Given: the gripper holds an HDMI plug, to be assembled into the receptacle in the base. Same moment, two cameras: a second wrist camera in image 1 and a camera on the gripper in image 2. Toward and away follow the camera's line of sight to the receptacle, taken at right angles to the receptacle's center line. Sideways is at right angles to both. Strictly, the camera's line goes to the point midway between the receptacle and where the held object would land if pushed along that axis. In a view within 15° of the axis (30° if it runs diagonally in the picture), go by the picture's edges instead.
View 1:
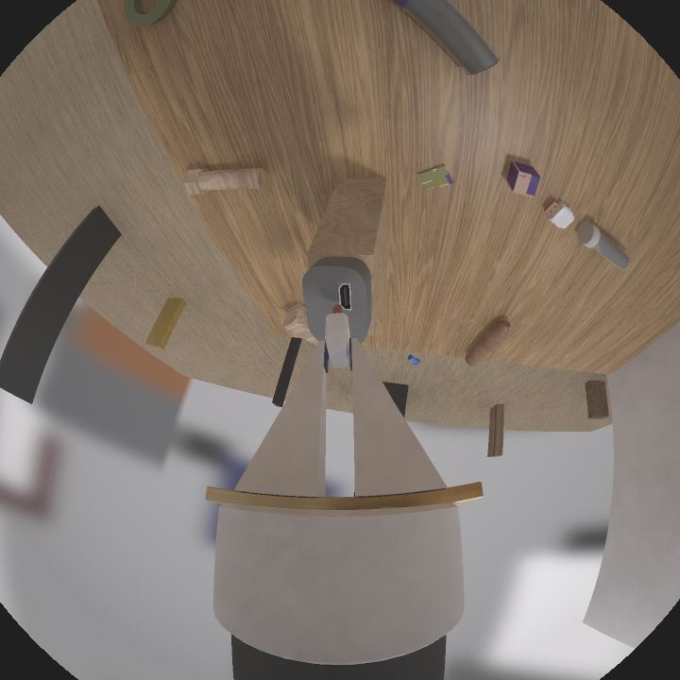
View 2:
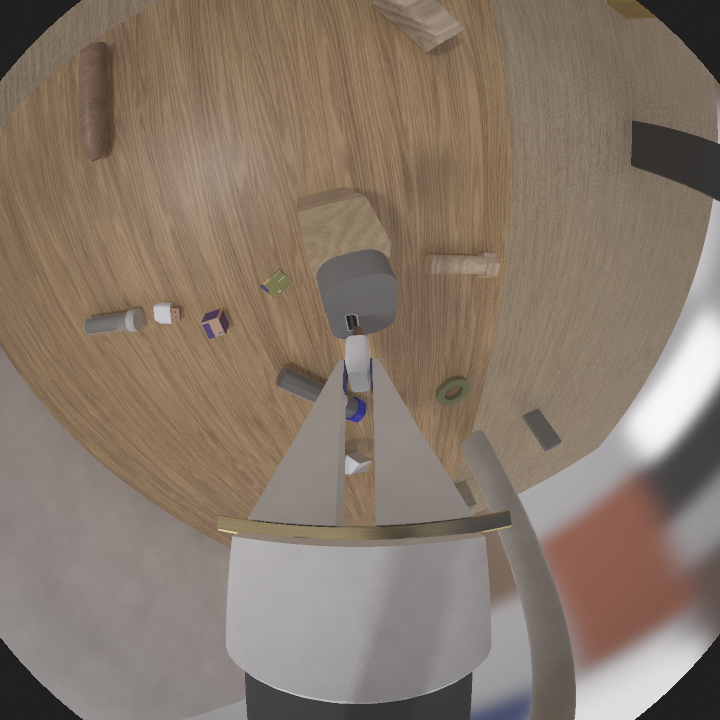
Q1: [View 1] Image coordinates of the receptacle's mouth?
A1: (345, 296)

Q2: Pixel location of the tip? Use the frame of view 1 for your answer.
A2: (338, 314)

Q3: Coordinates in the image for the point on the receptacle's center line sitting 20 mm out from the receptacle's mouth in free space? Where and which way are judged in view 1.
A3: (335, 315)

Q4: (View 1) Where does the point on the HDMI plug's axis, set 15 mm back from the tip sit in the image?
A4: (338, 336)

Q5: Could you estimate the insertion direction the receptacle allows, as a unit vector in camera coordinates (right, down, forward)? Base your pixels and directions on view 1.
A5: [0.26, -0.58, 0.77]

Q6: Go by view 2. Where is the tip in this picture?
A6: (359, 335)

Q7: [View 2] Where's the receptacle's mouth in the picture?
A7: (352, 322)

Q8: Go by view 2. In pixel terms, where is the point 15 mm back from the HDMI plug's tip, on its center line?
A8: (359, 358)

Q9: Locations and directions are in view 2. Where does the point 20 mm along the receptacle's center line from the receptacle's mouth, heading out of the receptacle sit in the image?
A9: (362, 355)

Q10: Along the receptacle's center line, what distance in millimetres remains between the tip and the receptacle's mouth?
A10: 11.3 mm

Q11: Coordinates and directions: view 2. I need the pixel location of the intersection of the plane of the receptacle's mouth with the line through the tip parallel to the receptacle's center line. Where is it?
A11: (353, 317)

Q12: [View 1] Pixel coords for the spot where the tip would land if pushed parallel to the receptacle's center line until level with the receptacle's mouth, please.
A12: (343, 303)

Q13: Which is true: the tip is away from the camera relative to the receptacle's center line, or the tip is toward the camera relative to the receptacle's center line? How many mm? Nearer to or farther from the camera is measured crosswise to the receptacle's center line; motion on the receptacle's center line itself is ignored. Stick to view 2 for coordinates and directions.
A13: toward, 4.3 mm

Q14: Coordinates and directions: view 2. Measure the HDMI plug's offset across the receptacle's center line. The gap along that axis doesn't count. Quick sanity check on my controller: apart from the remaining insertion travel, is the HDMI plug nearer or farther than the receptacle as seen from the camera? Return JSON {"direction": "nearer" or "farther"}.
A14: {"direction": "nearer"}

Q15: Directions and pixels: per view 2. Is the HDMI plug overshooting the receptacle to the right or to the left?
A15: right

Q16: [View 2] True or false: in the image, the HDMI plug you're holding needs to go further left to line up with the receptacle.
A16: True

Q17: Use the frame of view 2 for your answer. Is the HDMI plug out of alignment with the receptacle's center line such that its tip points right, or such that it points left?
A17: right

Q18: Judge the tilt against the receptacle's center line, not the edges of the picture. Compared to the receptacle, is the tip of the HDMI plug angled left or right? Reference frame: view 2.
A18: Right.

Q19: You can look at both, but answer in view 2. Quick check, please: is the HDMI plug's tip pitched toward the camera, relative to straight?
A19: No

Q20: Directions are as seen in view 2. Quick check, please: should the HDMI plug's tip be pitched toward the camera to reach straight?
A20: Yes

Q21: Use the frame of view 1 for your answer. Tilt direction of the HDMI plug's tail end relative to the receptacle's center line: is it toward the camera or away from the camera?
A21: away

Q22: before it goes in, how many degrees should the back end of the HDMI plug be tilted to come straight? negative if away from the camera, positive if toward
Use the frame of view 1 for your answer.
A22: +7.6°
